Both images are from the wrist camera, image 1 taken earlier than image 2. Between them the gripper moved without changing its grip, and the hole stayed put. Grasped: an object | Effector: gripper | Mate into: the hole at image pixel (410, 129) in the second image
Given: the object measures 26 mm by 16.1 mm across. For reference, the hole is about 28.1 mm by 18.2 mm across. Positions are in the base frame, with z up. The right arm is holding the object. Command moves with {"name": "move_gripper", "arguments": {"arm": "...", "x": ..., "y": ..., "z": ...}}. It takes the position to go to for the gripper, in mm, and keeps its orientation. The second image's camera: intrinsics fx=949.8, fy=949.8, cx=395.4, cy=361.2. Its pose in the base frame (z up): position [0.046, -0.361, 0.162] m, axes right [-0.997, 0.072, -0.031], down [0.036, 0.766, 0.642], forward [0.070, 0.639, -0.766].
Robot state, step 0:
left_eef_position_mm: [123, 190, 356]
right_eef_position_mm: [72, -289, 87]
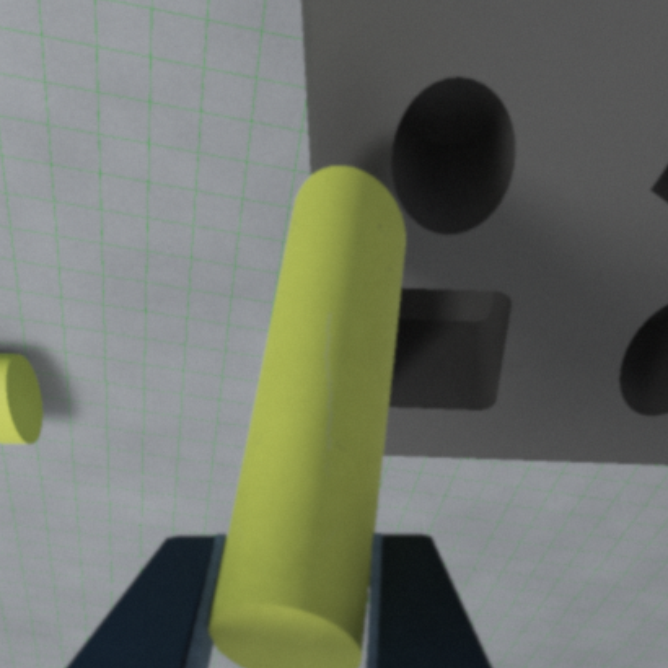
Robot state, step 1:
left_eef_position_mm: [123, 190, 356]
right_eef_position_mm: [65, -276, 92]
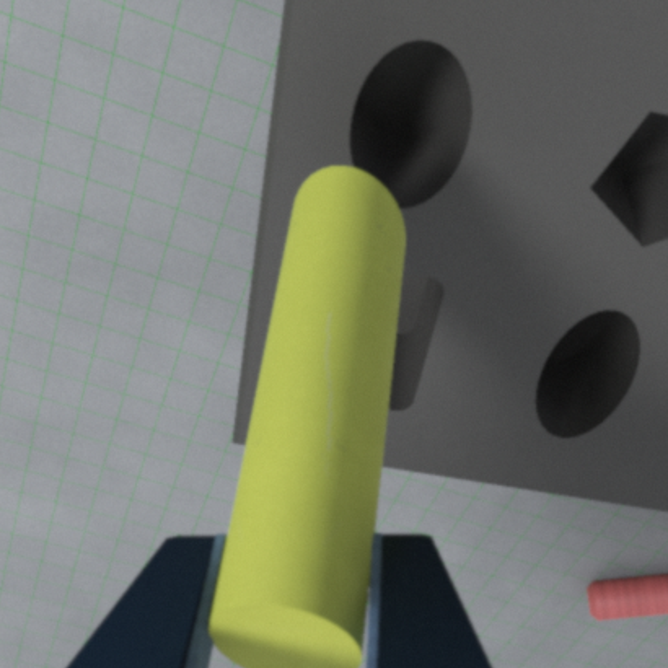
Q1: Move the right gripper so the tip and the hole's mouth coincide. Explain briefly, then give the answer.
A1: Now at [65, -276, 92]
Move by [-9, -6, -18]
x: 65 - 9 = 56
y: -276 - 6 = -282
z: 92 - 18 = 74
Answer: {"name": "move_gripper", "arguments": {"arm": "right", "x": 56, "y": -282, "z": 74}}
